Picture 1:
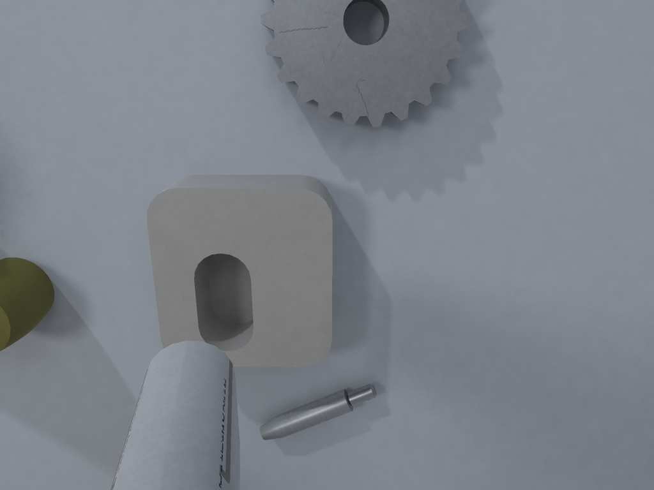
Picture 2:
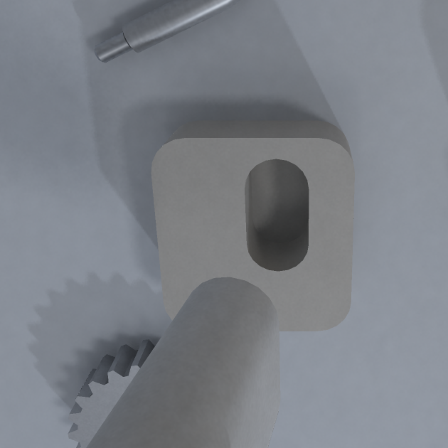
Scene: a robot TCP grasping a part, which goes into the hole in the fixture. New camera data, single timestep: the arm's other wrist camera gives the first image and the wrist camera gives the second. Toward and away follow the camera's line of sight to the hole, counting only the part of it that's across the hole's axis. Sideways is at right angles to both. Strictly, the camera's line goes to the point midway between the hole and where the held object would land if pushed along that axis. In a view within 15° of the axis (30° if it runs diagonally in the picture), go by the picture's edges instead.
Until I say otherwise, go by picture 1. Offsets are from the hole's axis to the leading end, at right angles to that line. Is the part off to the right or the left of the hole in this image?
The right
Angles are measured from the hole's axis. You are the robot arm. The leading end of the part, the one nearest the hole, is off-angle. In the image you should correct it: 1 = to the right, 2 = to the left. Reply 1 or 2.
1
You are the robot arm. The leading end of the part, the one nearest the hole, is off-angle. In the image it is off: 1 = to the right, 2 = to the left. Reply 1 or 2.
2
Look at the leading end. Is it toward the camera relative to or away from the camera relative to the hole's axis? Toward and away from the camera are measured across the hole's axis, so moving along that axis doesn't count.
Toward
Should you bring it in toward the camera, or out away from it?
Out away from it
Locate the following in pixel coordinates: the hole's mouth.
[224, 304]
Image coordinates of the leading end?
[195, 409]
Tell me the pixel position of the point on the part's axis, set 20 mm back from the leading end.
[186, 479]
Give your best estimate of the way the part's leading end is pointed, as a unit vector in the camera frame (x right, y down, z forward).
[-0.16, -0.32, 0.93]
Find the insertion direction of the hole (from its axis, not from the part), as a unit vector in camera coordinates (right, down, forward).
[0.00, -0.33, 0.95]
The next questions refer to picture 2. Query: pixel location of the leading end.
[235, 354]
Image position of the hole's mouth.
[277, 217]
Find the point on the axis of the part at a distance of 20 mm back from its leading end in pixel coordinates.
[200, 431]
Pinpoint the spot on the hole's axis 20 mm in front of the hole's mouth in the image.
[273, 248]
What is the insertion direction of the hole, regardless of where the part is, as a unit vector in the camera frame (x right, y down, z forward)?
[0.00, -0.33, 0.94]
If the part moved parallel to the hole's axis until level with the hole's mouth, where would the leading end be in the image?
[259, 227]
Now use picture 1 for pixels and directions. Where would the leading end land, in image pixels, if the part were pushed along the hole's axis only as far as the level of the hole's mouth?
[239, 294]
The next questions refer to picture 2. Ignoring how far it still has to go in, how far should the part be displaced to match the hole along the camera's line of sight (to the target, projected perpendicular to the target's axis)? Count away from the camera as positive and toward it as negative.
-4 mm
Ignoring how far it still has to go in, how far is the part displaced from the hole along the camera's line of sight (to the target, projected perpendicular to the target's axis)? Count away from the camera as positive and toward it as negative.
+4 mm
